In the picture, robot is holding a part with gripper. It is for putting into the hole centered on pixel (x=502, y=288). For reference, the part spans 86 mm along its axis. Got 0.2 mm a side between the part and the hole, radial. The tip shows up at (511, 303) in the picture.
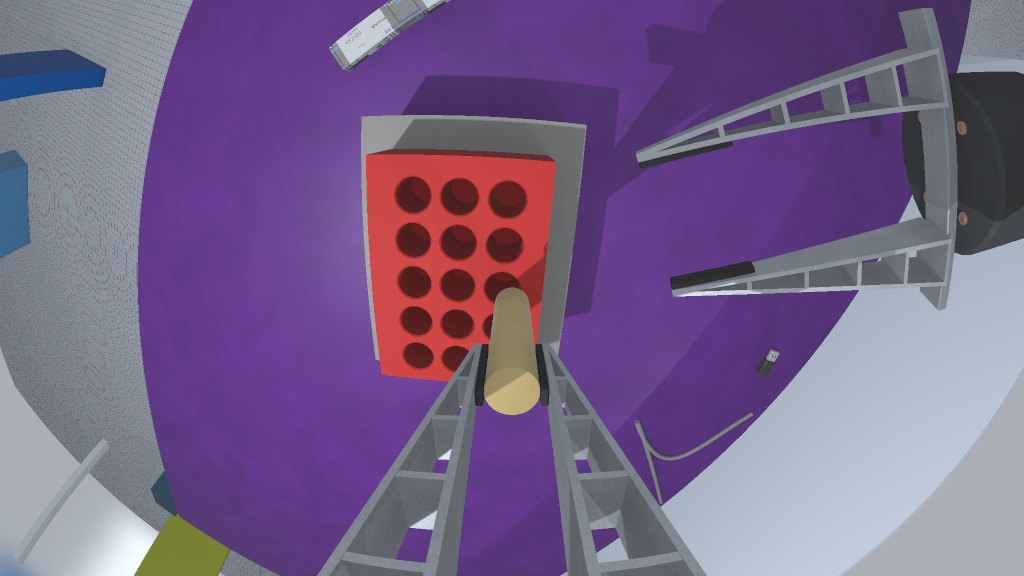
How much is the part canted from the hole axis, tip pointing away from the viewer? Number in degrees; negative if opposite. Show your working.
If it were straight, the part would be seen about 26° from end-on
It's seen about 19° from end-on
Its rear end leans 26 - 19 = 7° toward the viewer, so its tip points away from the viewer
Answer: 7
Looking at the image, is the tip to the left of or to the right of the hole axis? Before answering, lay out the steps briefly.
Tip at (511, 303), hole at (502, 288)
Gap along the axis ≈ 1.3 mm
Pushed straight in, it lands at (512, 302)
Its miss has a component of 10.6 px to the right
Scale that way ≈ 1.93 px/mm
Offset = 10.6 / 1.93 = 5.5 mm
Answer: right
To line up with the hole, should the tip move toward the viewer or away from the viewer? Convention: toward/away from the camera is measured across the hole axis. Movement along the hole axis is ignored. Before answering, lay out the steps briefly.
Tip at (511, 303), hole at (502, 288)
Gap along the axis ≈ 1.3 mm
Pushed straight in, it lands at (512, 302)
Its miss has a component of 13.0 px away from the viewer
Scale that way ≈ 1.75 px/mm
Offset = 13.0 / 1.75 = 7.4 mm
Answer: toward
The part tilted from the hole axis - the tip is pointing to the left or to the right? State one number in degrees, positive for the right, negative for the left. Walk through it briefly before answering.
Tip at (511, 303)
50 mm back along its center line: (511, 344)
If it were straight, that would be at (510, 358)
The difference has a component of 0.9 px to the right
At about 2.5 px/mm, that's 0.9 / 2.5 = 0.4 mm
Its rear end leans asin(0.4 / 50) = 0° that way
Answer: 0
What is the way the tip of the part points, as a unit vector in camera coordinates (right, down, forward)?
[0.00, -0.28, 0.96]
